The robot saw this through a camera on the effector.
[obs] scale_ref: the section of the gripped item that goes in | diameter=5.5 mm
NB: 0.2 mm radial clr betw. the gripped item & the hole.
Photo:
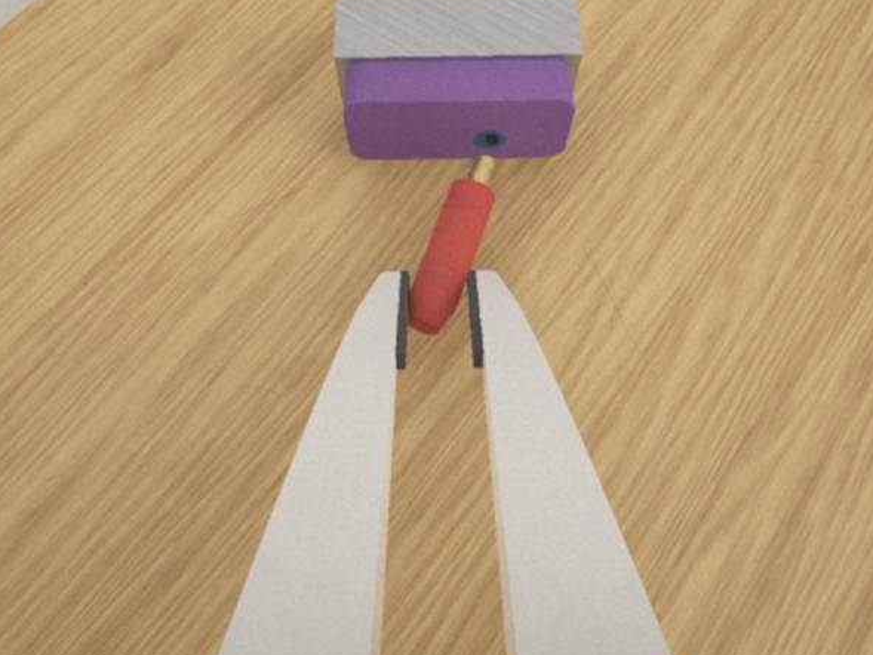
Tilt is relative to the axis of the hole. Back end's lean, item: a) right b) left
b
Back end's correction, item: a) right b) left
a
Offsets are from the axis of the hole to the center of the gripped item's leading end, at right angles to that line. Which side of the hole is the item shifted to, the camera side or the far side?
The camera side, 3.2 mm.
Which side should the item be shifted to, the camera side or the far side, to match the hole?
The far side, 3.2 mm.
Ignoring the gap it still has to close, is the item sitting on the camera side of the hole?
Yes
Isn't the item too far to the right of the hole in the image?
No
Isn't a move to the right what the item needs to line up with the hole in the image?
Yes
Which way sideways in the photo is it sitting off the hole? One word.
left
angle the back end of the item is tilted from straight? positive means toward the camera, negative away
+3°
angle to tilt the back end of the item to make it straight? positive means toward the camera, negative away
-3°
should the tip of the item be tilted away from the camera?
no
